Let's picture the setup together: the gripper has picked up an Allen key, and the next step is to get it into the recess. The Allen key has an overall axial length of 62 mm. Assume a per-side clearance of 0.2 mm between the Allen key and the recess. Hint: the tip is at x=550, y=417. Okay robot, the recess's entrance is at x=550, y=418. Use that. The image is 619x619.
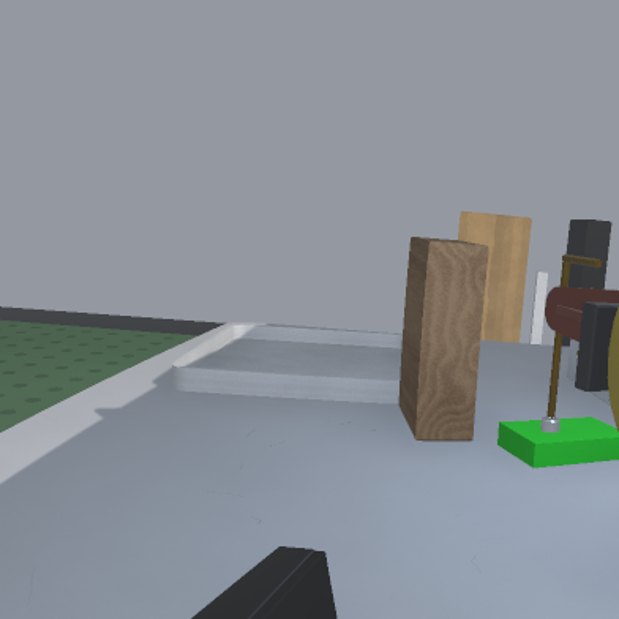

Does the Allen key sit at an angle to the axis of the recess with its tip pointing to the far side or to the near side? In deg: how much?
0 deg
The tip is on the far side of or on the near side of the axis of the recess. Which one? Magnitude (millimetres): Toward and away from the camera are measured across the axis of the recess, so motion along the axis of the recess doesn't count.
Unclear from this view: somewhere between 3 mm to the near side and 8 mm to the far side. I'd look again from closer, or from another side.
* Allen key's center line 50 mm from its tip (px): x=564, y=286
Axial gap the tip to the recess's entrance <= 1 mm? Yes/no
yes
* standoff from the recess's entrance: 0 mm
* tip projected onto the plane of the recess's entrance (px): x=550, y=418
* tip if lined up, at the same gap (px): x=551, y=417
